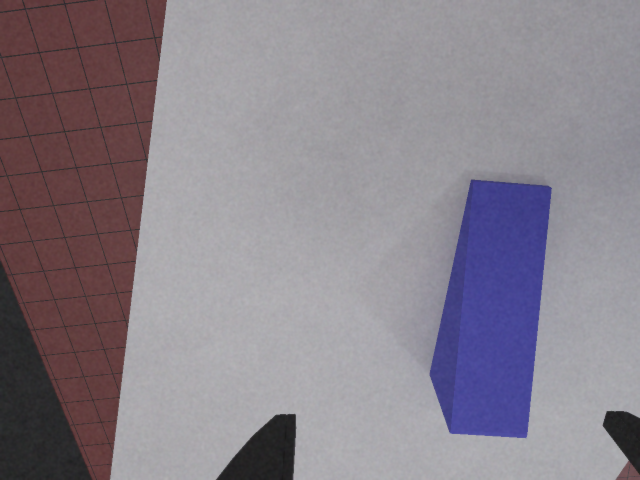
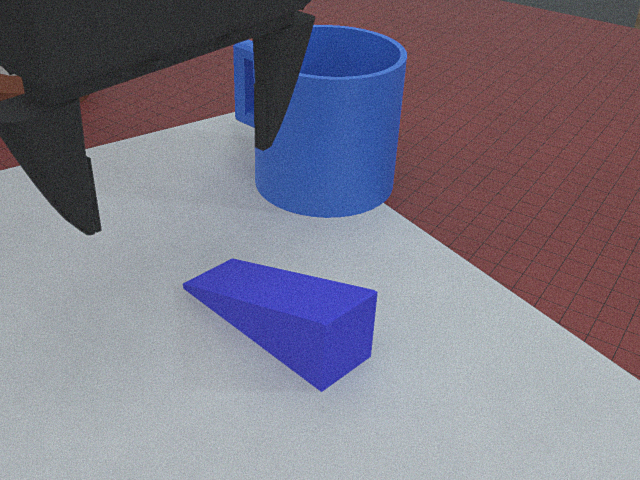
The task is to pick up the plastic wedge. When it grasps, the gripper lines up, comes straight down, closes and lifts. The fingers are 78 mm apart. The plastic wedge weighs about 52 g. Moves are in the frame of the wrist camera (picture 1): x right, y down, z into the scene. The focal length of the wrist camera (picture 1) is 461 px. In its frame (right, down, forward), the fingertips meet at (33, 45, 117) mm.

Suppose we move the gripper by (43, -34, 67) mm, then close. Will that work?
Yes

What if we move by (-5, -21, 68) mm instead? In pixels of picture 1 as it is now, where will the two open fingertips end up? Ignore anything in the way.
(293, 300) and (487, 298)

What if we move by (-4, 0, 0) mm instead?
(281, 418) and (589, 416)

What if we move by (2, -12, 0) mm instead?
(305, 371) and (612, 369)
